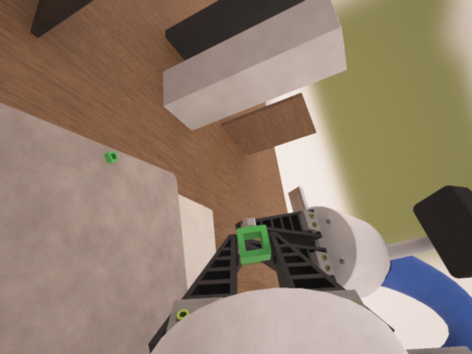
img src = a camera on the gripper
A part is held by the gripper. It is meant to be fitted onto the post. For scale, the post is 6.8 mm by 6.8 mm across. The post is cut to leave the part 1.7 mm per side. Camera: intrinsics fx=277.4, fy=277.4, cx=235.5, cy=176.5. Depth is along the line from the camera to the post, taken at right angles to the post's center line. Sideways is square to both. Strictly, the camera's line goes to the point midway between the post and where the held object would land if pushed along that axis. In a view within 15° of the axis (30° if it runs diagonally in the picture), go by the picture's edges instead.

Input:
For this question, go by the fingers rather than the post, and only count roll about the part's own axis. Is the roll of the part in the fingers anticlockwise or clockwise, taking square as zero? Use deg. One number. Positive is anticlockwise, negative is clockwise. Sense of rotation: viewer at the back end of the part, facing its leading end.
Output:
5
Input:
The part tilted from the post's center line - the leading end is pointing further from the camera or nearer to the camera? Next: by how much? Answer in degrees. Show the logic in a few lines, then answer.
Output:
Leading end at (253, 247)
10 mm back along its center line: (253, 241)
If it were straight, that would be at (256, 241)
The difference has a component of 2.1 px nearer to the camera
At about 1.65 px/mm, that's 2.1 / 1.65 = 1.3 mm
Its back end leans asin(1.3 / 10) = 7° that way, so its leading end points further from the camera
So: 7 degrees further
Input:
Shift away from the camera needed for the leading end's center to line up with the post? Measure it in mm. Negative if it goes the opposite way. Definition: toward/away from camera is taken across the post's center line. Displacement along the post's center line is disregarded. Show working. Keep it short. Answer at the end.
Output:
Leading end at (253, 247), post at (250, 221)
Gap along the axis ≈ 1.9 mm
Pushed straight on, it lands at (252, 248)
Its miss has a component of 22.8 px nearer to the camera
Scale that way ≈ 1.49 px/mm
Offset = 22.8 / 1.49 = 15.3 mm
So: 15.3
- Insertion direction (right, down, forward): [-0.16, 0.57, 0.81]
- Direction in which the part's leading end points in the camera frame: [0.03, 0.53, 0.85]
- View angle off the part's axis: 18 degrees
